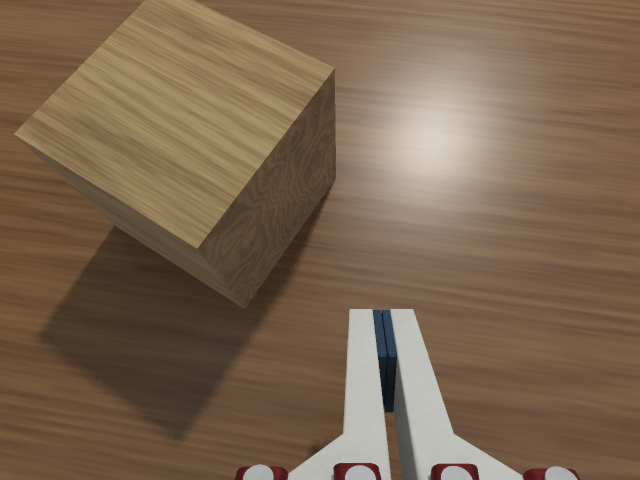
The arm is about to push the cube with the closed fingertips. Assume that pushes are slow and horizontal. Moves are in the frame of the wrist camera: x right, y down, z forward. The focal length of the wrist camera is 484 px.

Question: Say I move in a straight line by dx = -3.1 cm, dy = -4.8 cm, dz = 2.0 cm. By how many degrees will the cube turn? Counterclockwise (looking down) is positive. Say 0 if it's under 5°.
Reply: 11

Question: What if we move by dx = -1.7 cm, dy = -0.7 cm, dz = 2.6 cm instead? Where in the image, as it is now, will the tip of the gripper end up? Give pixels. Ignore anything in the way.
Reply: [309, 295]
